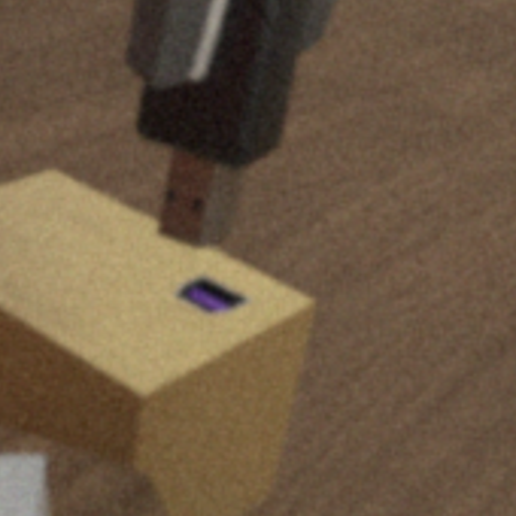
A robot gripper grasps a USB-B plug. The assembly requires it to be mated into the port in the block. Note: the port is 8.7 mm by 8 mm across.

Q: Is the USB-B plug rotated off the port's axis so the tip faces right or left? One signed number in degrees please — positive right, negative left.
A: -2
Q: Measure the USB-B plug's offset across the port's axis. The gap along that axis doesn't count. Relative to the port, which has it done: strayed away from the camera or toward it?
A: toward
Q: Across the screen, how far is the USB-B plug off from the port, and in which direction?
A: 4 mm to the left
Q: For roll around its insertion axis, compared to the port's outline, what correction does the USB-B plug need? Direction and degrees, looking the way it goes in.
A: Clockwise 13°
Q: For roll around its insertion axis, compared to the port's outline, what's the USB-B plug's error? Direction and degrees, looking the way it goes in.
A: Counterclockwise 13°
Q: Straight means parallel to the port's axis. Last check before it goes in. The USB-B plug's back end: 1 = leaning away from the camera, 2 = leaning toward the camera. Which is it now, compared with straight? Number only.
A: 1
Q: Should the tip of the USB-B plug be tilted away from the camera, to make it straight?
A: Yes
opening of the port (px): (209, 296)
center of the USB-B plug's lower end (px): (189, 234)
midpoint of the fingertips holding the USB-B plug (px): (227, 61)
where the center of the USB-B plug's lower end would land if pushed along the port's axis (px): (170, 360)
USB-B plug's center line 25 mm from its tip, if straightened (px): (218, 38)
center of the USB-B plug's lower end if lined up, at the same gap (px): (228, 180)
